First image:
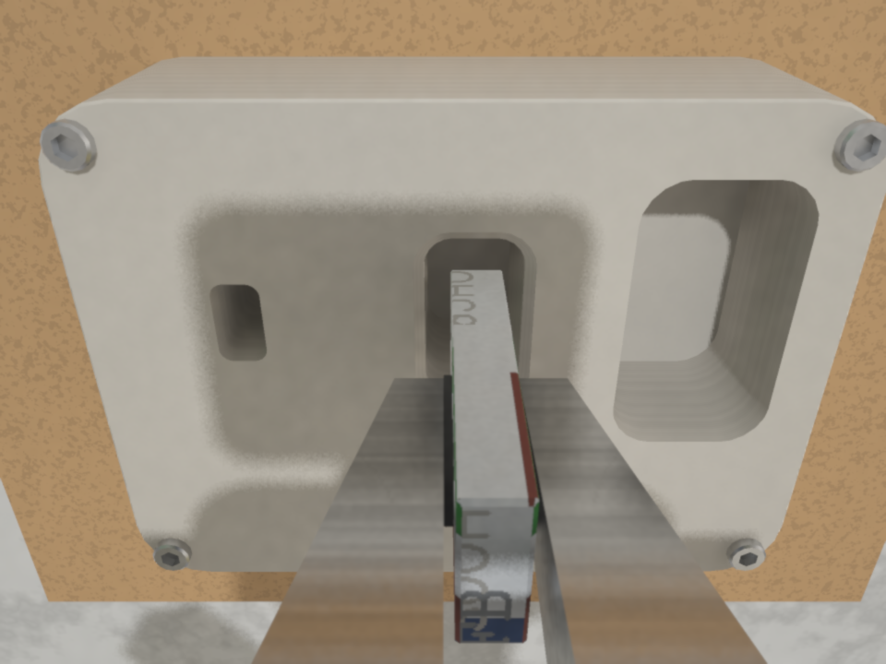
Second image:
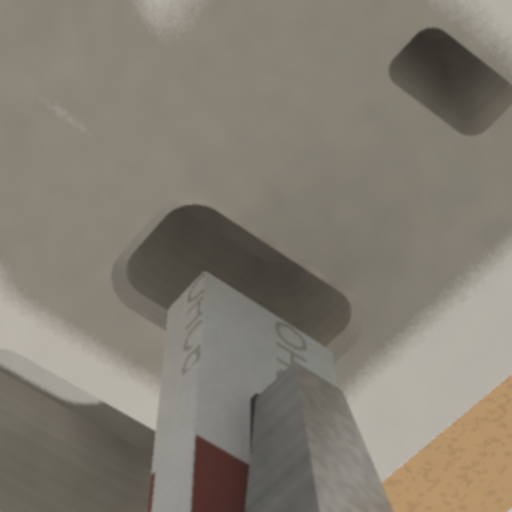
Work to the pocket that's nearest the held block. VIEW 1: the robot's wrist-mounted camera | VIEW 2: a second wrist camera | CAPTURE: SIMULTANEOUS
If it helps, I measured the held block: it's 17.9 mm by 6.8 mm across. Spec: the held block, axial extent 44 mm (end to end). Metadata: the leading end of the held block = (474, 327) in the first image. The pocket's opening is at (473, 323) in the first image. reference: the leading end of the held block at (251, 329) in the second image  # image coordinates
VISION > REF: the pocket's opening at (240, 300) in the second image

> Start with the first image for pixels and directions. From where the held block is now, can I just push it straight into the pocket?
Yes. It's lined up and straight, so guide it straight in.
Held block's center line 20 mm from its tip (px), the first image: (481, 412)
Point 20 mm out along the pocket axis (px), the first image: (479, 404)
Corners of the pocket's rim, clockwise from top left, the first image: (423, 242), (527, 242), (518, 395), (425, 395)
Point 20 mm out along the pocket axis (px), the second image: (238, 423)
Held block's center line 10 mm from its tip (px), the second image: (251, 389)
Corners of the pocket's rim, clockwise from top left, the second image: (186, 198), (367, 317), (287, 391), (110, 284)
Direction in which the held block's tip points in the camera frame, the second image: [0.02, -0.55, 0.83]
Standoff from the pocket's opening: 3.8 mm
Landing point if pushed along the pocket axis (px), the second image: (251, 308)
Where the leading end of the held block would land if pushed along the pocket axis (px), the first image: (473, 314)

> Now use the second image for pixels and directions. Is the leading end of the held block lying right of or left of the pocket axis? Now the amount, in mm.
1.3 mm right

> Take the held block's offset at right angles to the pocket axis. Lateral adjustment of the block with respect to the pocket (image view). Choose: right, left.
Left
